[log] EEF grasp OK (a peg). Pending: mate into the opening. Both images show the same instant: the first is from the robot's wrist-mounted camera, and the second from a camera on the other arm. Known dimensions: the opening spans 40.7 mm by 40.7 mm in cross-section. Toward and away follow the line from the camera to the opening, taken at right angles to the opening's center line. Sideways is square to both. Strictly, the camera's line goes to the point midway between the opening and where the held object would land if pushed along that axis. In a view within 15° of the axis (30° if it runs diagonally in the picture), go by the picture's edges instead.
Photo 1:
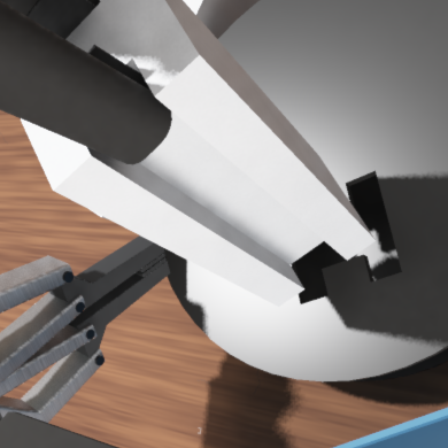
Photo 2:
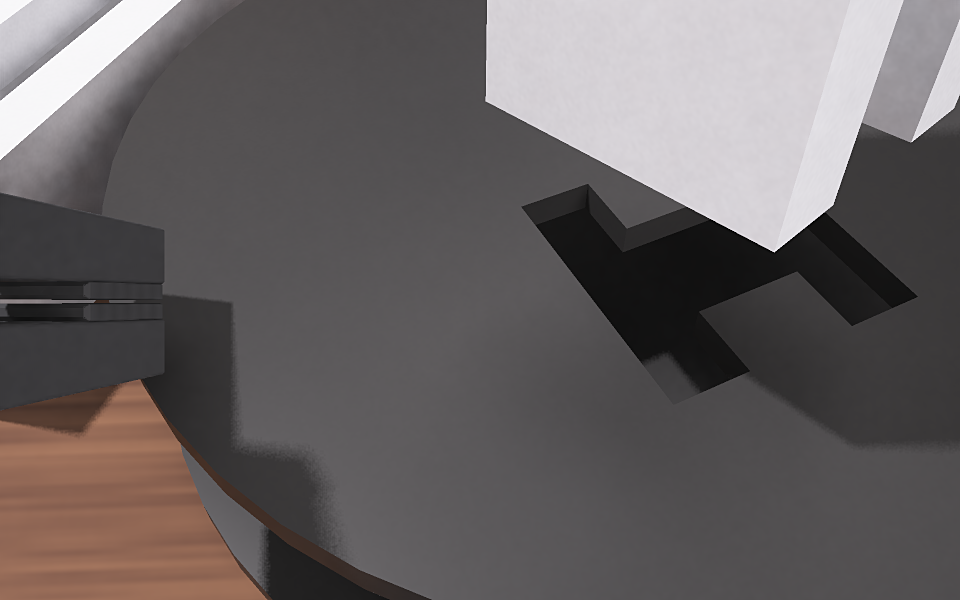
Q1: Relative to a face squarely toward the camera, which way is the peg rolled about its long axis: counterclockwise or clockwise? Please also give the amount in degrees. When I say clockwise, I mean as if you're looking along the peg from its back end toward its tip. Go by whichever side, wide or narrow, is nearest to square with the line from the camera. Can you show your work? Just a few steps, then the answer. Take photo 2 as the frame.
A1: Across its tip, its midline runs from (593, 49) to (873, 172)
Square to the camera, that would run from (558, 79) to (894, 132)
So it's rolled about 29° clockwise
So: clockwise, 29°
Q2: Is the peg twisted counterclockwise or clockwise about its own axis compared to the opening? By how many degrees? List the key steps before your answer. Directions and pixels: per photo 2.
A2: Across its tip, its midline runs from (593, 49) to (873, 172)
Matched to the opening, that would run from (627, 37) to (837, 191)
So it's rolled about 18° counterclockwise
So: counterclockwise, 18°
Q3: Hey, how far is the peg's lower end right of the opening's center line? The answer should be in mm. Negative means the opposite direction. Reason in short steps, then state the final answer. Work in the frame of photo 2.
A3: Tip at (719, 104), opening at (709, 249)
Gap along the axis ≈ 26.8 mm
Pushed straight in, it lands at (681, 258)
Its miss has a component of 24.9 px left
Scale that way ≈ 7.07 px/mm
Offset = 24.9 / 7.07 = 3.5 mm
So: -3.5
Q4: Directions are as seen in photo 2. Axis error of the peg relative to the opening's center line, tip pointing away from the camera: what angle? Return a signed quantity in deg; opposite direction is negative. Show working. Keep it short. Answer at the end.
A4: If it were straight, the peg would be seen about 55° from end-on
It's seen about 62° from end-on
Its back end leans 62 - 55 = 7° away from the camera, so its tip points toward the camera
So: -7
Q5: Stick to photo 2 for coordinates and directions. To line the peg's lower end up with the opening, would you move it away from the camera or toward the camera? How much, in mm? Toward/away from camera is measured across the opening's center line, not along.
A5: away, 3.2 mm
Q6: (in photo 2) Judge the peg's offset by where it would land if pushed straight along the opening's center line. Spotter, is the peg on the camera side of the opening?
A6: Yes
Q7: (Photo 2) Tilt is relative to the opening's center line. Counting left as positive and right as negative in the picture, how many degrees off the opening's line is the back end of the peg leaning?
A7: 2°
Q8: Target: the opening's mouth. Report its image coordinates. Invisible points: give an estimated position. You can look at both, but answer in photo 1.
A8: (336, 239)
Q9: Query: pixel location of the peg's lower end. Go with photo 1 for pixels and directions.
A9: (298, 231)
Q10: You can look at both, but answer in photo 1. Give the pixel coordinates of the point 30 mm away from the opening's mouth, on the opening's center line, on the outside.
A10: (307, 226)
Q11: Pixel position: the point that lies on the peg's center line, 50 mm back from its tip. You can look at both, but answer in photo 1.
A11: (241, 185)
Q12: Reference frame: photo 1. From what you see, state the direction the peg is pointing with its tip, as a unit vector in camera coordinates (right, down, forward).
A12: [0.56, 0.11, 0.82]
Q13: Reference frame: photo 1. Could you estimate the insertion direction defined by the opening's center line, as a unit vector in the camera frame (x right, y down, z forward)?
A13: [0.59, 0.00, 0.81]
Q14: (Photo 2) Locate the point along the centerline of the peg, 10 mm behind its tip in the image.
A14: (736, 26)
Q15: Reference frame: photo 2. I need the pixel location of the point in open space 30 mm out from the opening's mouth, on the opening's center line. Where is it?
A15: (758, 73)
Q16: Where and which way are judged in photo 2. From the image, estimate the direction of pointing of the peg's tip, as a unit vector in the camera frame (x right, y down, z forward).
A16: [-0.01, 0.74, 0.67]
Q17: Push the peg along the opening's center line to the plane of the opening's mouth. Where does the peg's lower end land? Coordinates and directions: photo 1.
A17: (325, 243)
